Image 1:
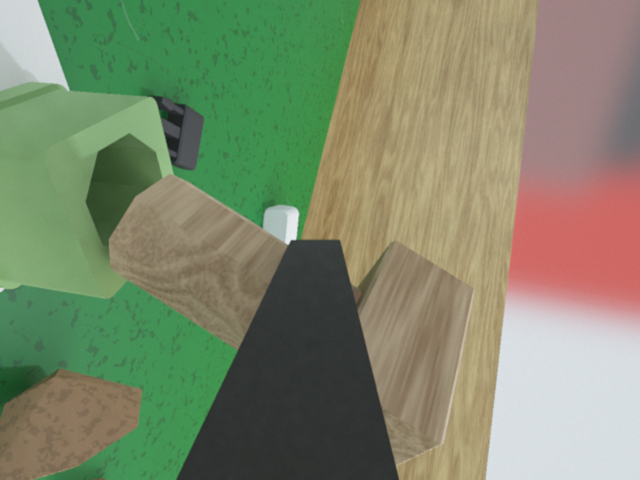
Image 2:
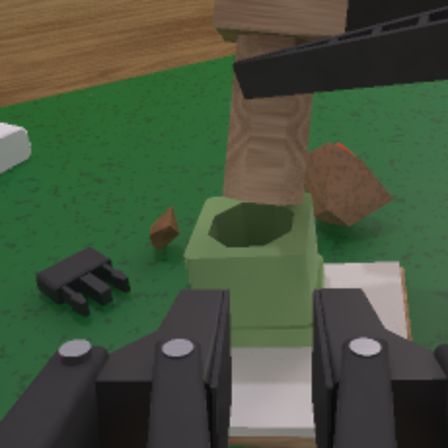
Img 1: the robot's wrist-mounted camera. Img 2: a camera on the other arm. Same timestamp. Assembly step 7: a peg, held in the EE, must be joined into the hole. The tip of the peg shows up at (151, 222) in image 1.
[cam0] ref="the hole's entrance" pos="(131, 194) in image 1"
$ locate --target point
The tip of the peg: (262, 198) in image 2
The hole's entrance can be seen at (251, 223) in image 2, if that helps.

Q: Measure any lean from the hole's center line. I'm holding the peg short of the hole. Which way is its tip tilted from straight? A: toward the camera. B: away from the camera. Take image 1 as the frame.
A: A
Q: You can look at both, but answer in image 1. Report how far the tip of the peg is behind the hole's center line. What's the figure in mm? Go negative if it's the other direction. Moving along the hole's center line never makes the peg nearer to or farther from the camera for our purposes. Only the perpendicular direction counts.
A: -1
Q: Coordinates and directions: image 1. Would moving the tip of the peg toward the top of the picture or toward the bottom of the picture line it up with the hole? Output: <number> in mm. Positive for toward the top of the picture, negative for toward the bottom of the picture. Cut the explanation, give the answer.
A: 8
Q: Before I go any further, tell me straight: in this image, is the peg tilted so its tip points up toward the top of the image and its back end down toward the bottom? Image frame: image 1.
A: Yes
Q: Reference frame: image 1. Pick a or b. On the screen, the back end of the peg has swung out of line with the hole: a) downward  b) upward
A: a
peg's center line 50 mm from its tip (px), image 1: (290, 311)
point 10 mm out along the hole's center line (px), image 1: (161, 198)
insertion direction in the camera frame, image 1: [-0.98, -0.13, 0.16]
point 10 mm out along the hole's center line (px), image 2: (248, 202)
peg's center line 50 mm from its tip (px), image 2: (274, 76)
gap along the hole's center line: 8 mm
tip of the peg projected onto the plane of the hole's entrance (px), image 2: (265, 215)
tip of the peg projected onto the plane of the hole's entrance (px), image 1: (127, 219)
